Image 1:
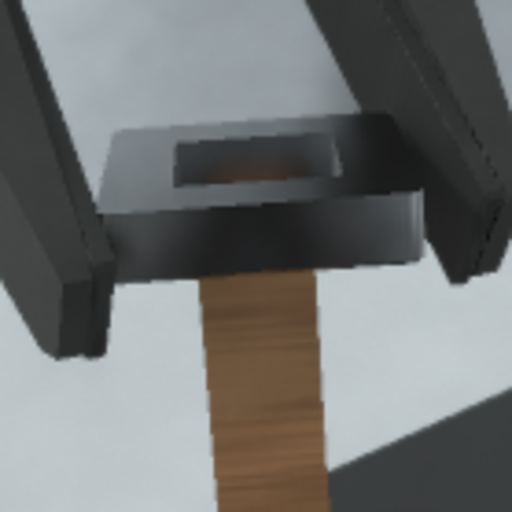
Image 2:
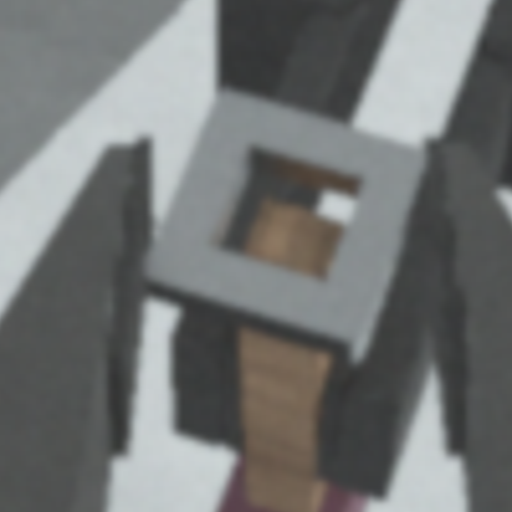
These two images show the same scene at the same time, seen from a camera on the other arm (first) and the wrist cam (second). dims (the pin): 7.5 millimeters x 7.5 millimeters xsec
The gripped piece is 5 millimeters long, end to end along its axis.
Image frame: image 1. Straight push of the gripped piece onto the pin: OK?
Yes. It's lined up and straight, so guide it straight on.

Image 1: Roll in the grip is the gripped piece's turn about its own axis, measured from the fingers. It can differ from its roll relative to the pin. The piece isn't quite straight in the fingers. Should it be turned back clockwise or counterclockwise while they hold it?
It should be turned back counterclockwise, 19 degrees.
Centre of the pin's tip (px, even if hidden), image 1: (253, 228)
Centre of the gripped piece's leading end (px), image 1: (260, 225)
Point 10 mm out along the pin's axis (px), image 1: (242, 78)
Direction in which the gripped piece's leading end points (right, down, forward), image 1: [0.06, 0.94, 0.33]
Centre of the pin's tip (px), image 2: (292, 238)
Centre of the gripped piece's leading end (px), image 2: (287, 236)
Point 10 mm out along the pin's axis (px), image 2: (292, 182)
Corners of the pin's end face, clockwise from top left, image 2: (275, 208), (326, 223), (309, 268), (258, 252)
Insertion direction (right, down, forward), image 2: [0.00, 0.51, 0.86]
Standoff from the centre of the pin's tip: 0 mm
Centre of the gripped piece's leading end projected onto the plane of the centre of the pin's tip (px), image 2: (287, 237)
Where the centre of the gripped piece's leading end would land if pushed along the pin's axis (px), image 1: (260, 227)
